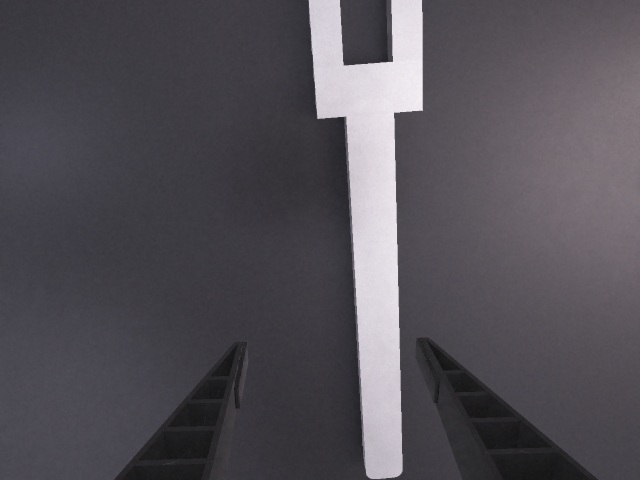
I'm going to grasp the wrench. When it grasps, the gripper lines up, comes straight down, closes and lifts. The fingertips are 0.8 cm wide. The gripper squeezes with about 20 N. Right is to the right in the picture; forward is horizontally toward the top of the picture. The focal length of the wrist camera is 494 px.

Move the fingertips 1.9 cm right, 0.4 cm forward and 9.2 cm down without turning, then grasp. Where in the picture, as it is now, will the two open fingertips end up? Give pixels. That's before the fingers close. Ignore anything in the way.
[300, 250] and [413, 248]

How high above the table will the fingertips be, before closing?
0.7 cm

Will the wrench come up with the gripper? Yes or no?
Yes
